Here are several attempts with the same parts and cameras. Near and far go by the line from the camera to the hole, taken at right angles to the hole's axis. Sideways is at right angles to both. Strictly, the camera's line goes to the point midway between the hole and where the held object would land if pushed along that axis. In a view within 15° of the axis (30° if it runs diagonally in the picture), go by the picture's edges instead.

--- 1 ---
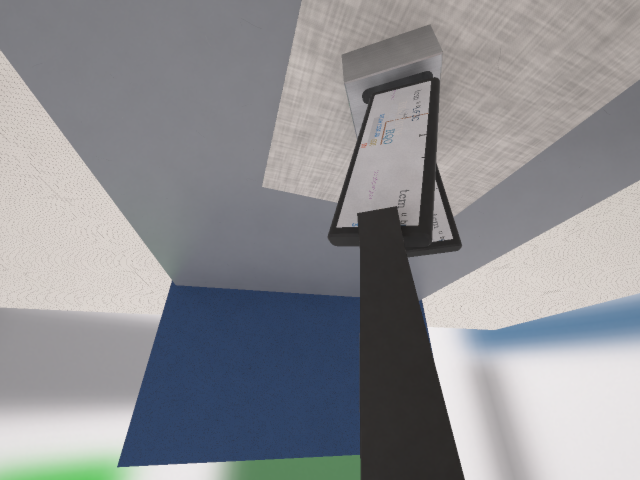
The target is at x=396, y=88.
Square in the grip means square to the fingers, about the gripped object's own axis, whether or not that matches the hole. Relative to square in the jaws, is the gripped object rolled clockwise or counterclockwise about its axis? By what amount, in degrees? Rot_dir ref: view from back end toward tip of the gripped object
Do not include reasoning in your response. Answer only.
counterclockwise, 7°

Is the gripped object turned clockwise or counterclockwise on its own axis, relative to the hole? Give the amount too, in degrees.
counterclockwise, 6°

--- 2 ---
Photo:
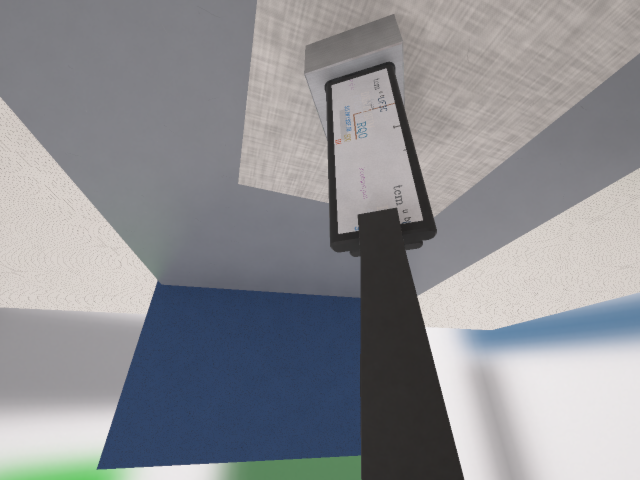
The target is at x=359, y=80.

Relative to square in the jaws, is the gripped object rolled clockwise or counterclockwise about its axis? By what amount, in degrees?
0°

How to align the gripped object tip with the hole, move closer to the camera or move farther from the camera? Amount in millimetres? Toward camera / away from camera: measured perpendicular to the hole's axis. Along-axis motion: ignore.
0.0 mm

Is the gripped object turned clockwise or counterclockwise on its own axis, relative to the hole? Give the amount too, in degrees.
0°

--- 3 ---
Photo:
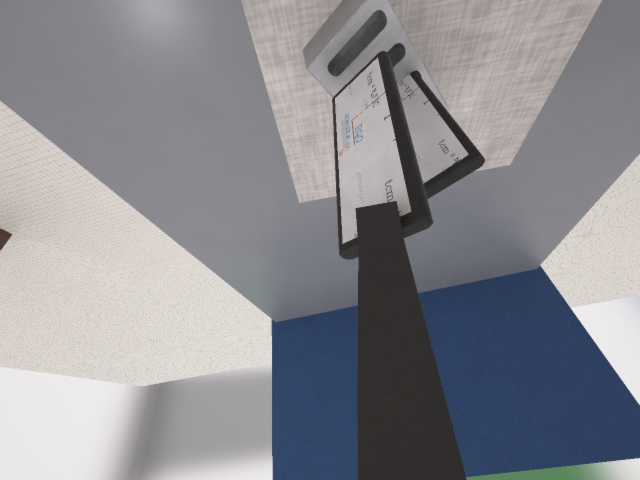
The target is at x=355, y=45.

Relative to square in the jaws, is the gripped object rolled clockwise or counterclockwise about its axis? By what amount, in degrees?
counterclockwise, 29°

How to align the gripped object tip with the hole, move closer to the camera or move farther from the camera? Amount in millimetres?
closer, 10.5 mm

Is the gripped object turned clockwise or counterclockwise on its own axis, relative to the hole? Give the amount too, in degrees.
counterclockwise, 3°

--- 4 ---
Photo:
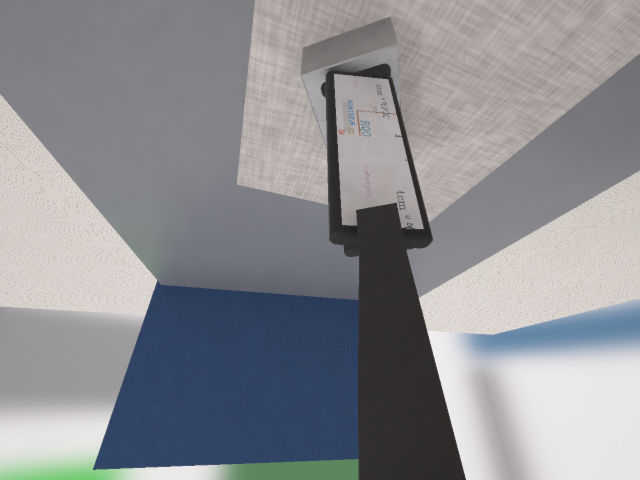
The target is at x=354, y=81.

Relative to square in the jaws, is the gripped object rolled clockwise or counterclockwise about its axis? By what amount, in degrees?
clockwise, 23°

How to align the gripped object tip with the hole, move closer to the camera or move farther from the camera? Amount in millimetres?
farther, 0.8 mm

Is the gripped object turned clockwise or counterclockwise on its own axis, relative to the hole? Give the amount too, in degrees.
clockwise, 23°

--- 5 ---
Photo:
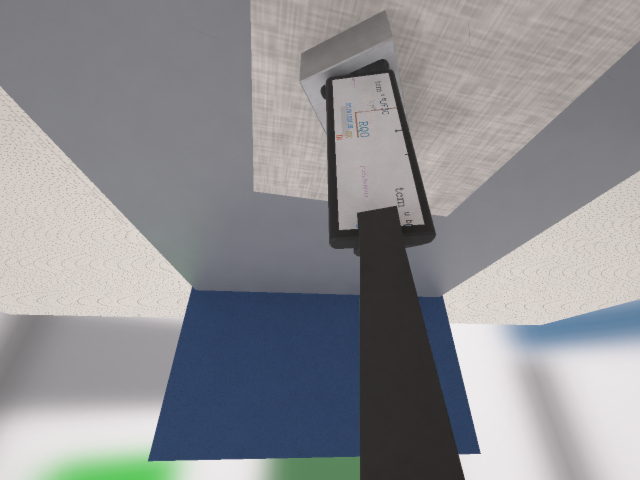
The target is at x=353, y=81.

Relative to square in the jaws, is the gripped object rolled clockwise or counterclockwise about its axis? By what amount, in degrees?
clockwise, 10°

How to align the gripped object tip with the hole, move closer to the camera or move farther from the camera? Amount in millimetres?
farther, 0.1 mm

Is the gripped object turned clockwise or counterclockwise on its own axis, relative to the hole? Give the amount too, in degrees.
clockwise, 17°

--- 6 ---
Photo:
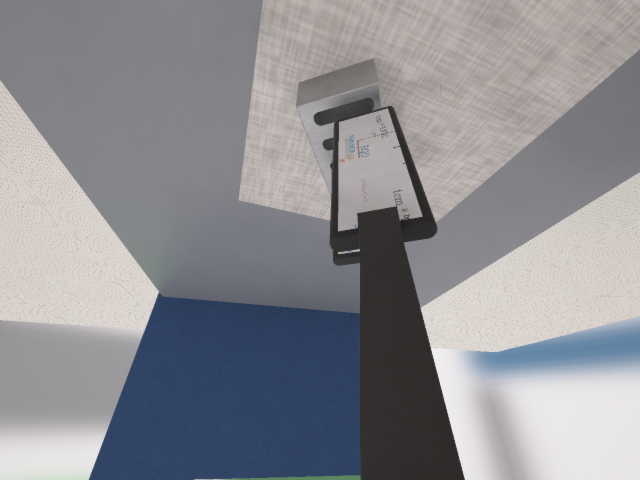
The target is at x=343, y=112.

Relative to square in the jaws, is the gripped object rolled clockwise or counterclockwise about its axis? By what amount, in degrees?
0°

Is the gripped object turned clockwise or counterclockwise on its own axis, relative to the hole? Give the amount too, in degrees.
0°

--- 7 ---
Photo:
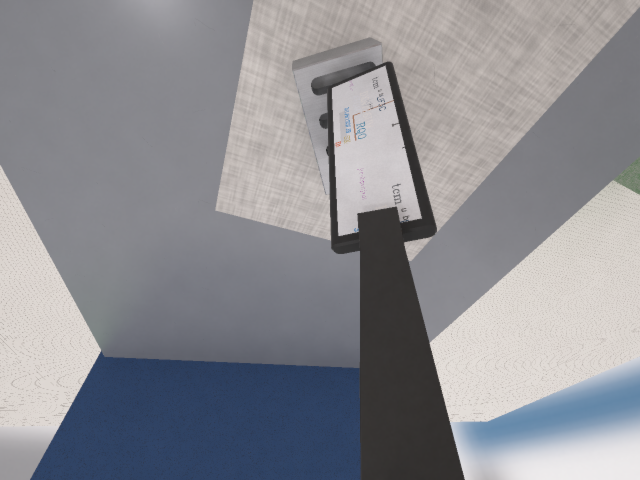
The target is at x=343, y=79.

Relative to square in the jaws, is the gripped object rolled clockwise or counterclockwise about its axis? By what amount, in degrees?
counterclockwise, 6°

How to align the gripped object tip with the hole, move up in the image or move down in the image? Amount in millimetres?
down, 2.2 mm

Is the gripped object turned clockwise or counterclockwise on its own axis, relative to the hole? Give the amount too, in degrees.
counterclockwise, 10°

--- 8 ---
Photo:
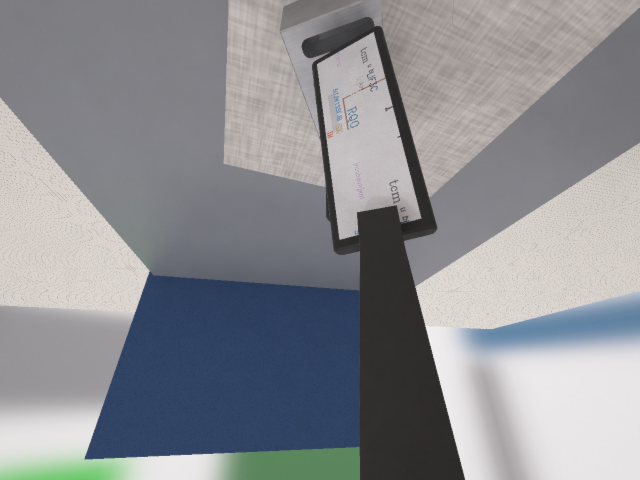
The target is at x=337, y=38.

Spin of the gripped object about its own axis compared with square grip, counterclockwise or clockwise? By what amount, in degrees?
counterclockwise, 10°

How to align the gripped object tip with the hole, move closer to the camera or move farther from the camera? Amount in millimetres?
farther, 0.5 mm

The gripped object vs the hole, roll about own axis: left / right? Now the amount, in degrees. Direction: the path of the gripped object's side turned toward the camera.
left, 10°
